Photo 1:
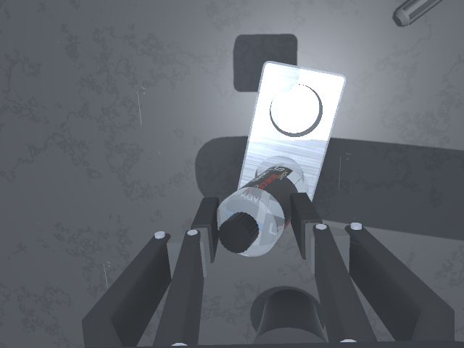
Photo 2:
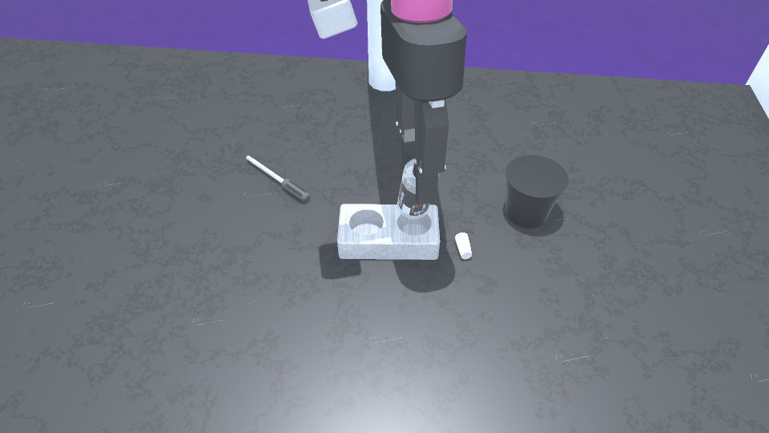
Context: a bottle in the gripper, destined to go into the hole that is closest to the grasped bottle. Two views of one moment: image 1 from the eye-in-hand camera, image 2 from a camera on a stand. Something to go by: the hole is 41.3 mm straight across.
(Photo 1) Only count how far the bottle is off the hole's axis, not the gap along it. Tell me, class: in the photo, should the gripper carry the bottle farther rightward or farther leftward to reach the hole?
It should carry it farther leftward.

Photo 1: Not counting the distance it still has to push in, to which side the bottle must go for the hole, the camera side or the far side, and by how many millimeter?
To the far side, 1.8 mm.

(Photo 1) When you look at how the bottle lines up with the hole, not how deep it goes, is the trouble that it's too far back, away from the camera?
No

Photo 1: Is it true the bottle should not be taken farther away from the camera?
No

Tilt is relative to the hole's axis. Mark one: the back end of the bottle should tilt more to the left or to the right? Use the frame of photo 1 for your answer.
right

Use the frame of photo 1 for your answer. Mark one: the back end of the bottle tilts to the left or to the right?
left

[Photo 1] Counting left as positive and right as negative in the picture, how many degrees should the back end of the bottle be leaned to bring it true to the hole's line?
-17°
